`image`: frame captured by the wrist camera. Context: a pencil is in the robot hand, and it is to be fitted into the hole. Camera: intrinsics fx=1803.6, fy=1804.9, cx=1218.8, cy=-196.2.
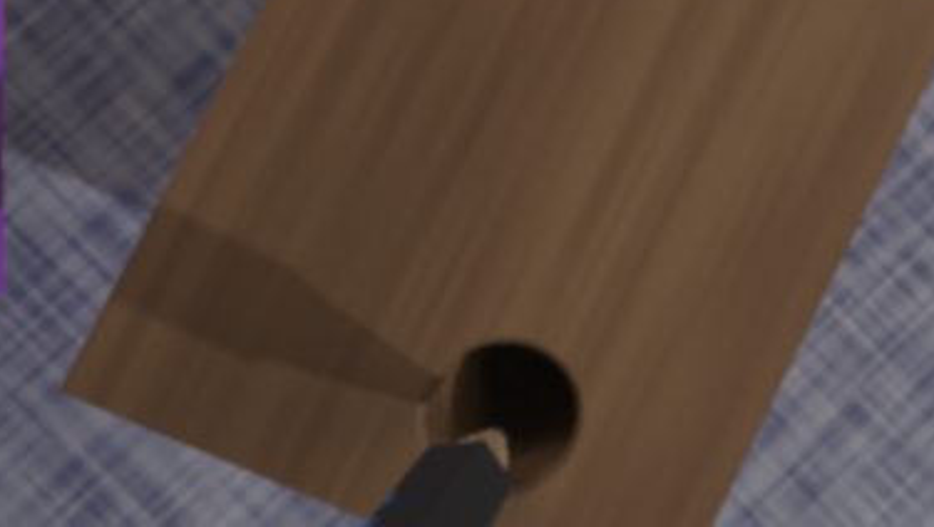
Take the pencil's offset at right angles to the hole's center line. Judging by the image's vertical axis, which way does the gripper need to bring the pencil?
Up
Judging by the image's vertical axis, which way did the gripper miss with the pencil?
Down
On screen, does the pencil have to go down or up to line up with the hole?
Up
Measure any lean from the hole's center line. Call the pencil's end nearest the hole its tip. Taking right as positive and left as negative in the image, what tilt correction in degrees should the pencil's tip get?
2°
